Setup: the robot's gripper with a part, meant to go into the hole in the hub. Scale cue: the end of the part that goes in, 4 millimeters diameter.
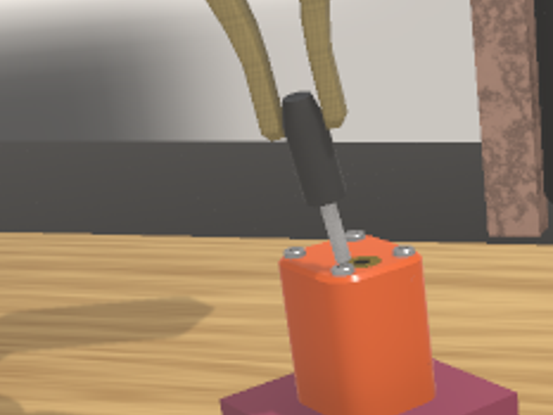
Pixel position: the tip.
[344, 261]
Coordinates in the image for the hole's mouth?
[361, 262]
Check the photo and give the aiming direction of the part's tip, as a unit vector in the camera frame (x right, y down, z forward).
[0.17, 0.85, 0.50]
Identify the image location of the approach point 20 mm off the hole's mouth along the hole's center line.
[352, 187]
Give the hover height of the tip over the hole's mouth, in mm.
2
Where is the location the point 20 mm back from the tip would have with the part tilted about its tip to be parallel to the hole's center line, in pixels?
[334, 185]
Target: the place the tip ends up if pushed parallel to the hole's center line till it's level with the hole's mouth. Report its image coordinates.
[345, 269]
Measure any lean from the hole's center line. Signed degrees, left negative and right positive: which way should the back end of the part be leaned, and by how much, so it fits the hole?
+8°
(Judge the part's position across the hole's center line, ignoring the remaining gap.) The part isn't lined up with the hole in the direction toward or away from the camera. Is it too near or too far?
Too near
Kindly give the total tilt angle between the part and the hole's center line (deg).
10
